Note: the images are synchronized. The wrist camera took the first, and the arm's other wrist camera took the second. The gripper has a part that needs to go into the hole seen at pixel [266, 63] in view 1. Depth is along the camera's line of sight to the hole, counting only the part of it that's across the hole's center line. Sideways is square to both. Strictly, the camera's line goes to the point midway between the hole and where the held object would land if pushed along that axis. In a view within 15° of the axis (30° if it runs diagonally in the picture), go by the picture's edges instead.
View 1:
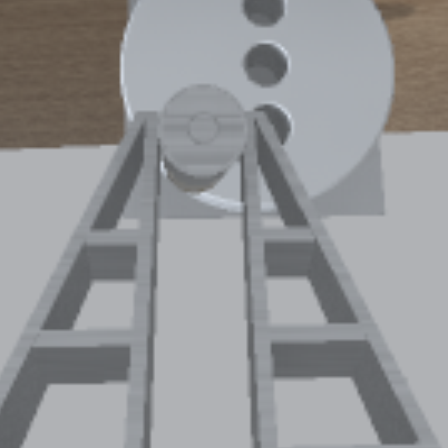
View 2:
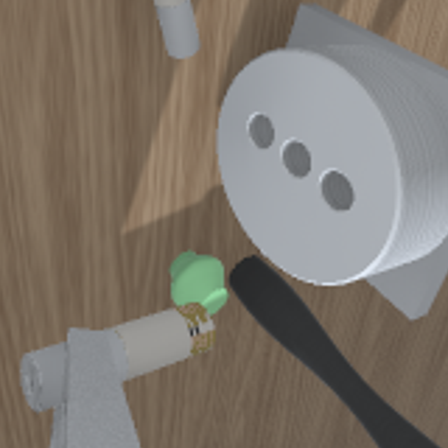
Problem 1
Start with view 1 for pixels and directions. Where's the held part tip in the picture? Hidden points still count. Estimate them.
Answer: (194, 161)

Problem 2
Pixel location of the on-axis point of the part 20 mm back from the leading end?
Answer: (197, 149)

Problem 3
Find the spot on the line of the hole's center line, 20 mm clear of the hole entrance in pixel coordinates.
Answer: (274, 43)

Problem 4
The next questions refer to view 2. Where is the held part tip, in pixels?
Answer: (201, 325)

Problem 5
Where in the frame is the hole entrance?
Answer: (295, 159)

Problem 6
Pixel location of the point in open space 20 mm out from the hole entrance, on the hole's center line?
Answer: (245, 168)

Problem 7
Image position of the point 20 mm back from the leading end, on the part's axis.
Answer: (130, 349)

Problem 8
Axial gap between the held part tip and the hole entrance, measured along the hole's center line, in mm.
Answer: 53.2 mm

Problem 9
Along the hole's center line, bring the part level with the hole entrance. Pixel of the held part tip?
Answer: (353, 274)

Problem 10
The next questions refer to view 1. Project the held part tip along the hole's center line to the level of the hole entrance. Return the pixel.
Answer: (196, 184)

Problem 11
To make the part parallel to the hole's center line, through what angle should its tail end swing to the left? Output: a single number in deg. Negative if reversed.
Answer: 2

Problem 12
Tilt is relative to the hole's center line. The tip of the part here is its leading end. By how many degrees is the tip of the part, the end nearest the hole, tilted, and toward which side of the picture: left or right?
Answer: 2° to the left

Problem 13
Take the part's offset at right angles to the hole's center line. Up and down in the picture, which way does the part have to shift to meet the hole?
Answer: Up

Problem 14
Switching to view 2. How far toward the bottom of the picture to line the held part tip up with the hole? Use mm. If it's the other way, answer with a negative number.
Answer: -33.8

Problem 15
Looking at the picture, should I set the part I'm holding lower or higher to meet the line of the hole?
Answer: higher

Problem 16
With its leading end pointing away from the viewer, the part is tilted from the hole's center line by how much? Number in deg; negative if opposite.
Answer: 2

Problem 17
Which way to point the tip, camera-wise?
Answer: Toward the camera.
